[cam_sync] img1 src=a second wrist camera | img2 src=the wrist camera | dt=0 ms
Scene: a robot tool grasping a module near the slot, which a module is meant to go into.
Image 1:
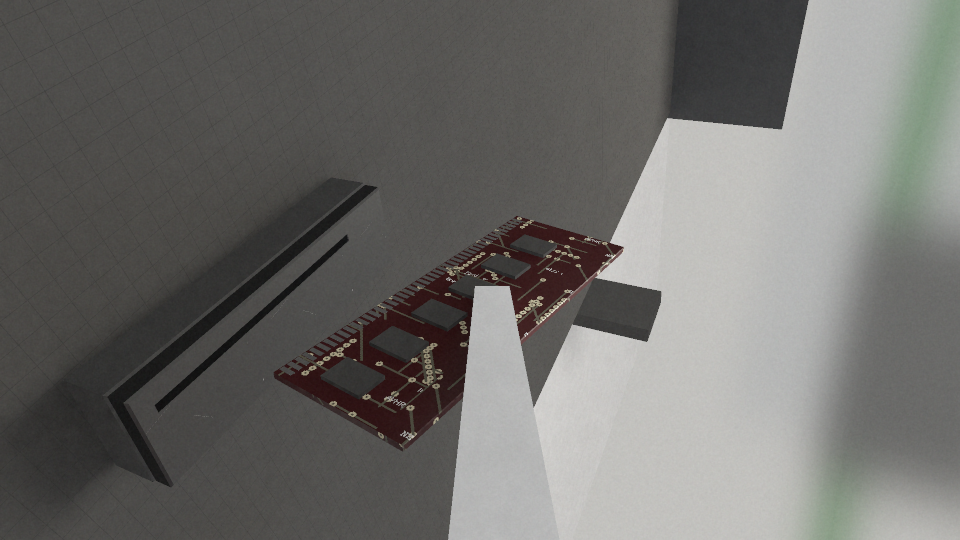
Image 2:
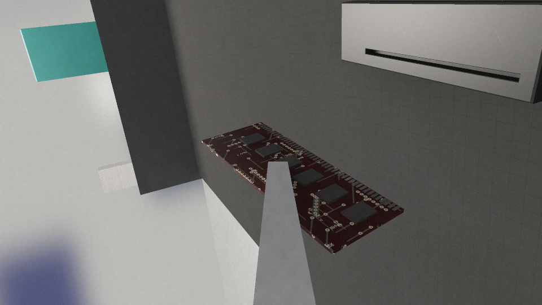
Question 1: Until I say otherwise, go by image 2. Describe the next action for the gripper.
Swing the module's rear end 4° toward the top of the picture and 9° away from the viewer, pivoting on its leading end. Roll it 7° anticlockwise, as seen from its rear end. Move the module 32.9 mm toward the top of the picture and 7.0 mm toward the viewer. Then guide it straight in.
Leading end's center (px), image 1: (418, 281)
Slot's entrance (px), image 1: (267, 310)
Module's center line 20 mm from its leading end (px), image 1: (481, 305)
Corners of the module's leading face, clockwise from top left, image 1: (281, 366), (512, 218), (511, 223), (282, 372)
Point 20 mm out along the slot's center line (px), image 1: (315, 323)
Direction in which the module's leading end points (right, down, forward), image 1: [-0.81, -0.29, 0.51]
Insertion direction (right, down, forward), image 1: [-0.90, -0.19, 0.39]
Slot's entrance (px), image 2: (425, 61)
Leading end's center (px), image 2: (318, 158)
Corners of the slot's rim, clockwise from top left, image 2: (366, 48), (517, 73), (515, 81), (366, 53)
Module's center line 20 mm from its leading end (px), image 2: (284, 172)
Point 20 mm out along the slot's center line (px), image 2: (394, 67)
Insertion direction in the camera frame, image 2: [0.90, -0.24, 0.36]
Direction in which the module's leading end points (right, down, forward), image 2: [0.81, -0.29, 0.50]
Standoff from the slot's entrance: 67.0 mm
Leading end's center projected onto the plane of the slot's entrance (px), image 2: (428, 127)
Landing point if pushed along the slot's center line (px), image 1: (224, 236)

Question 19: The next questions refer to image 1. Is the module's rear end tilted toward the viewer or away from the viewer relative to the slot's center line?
Toward

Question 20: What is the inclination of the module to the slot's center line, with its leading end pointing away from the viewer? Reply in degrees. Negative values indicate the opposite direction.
+7

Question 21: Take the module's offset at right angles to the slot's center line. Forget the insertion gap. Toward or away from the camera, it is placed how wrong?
Too much toward the camera

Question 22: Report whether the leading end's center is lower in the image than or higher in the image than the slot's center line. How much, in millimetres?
19.0 mm higher
